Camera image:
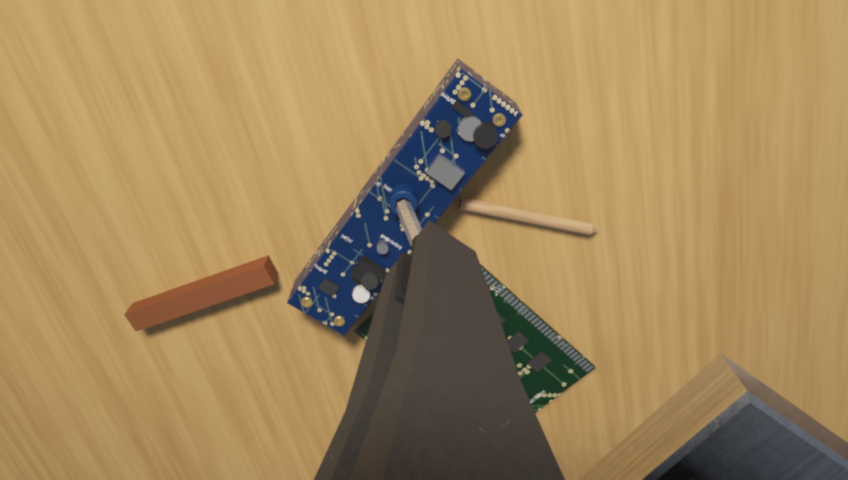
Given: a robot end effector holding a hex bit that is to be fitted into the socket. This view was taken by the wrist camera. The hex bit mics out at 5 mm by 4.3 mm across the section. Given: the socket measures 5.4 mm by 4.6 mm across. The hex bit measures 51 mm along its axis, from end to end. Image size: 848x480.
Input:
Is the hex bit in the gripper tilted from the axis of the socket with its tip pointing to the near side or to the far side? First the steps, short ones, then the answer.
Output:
Tip at (403, 205)
10 mm back along its center line: (410, 222)
If it were straight, that would be at (402, 218)
The difference has a component of 4.7 px to the far side
At about 2.94 px/mm, that's 4.7 / 2.94 = 1.6 mm
Its tail end leans asin(1.6 / 10) = 9° that way, so its tip points to the near side
So: near side
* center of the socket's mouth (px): (403, 204)
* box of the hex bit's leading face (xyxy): [396, 199, 409, 211]
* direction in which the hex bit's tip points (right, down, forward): [-0.25, -0.58, 0.78]
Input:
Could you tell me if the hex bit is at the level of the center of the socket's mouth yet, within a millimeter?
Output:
yes
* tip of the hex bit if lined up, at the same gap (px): (403, 205)
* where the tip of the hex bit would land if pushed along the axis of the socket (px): (403, 204)
